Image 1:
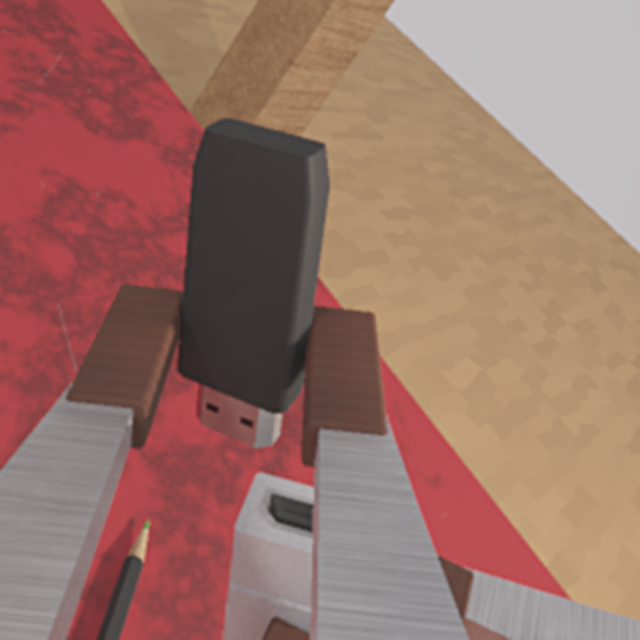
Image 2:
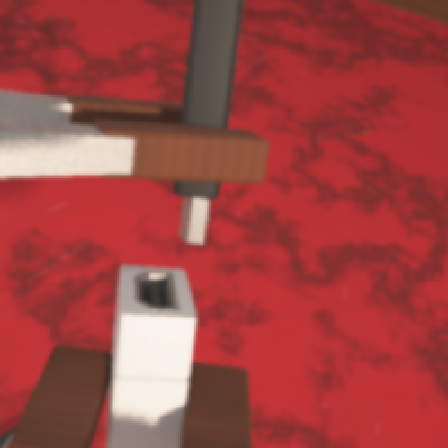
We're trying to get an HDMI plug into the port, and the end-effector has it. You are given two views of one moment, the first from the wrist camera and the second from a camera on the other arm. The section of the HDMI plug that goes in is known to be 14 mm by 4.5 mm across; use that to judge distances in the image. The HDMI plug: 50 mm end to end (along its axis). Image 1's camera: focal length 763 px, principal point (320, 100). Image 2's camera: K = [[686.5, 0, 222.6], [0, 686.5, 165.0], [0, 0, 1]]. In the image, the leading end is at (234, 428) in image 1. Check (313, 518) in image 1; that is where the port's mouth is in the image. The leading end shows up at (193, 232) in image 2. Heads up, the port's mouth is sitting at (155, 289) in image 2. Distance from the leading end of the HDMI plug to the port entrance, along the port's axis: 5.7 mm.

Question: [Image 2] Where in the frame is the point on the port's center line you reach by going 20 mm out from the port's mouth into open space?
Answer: (168, 173)
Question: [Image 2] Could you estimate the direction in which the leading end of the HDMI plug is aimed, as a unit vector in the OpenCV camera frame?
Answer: [-0.12, 0.97, 0.19]
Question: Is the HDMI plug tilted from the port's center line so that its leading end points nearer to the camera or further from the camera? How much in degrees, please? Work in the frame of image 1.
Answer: 0°
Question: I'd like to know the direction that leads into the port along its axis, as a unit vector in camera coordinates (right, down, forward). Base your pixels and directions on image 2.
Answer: [-0.12, 0.97, 0.19]
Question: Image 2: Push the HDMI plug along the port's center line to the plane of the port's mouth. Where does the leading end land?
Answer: (189, 260)
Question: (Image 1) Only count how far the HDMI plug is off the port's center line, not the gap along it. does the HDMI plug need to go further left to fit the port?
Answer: no
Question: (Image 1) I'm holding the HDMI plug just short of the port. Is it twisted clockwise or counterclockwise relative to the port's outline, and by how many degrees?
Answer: Clockwise, 10 degrees.
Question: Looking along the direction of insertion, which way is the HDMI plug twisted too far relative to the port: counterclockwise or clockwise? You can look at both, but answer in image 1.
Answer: clockwise
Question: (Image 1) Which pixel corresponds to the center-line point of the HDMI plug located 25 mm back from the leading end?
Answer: (248, 292)
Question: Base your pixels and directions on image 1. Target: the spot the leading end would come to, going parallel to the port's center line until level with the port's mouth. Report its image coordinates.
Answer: (231, 457)
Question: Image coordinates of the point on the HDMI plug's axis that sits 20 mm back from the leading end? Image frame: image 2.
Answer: (205, 128)
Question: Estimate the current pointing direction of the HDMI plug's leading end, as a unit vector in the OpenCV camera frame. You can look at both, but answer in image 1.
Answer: [-0.12, 0.95, 0.29]
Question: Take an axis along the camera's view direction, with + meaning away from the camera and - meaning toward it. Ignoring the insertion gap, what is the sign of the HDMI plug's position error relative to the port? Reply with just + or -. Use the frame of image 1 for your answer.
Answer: +
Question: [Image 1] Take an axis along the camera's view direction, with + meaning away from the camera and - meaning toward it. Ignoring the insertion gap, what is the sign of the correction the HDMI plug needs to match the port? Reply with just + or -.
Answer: -
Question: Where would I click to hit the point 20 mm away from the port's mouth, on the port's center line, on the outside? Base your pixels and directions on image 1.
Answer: (329, 408)
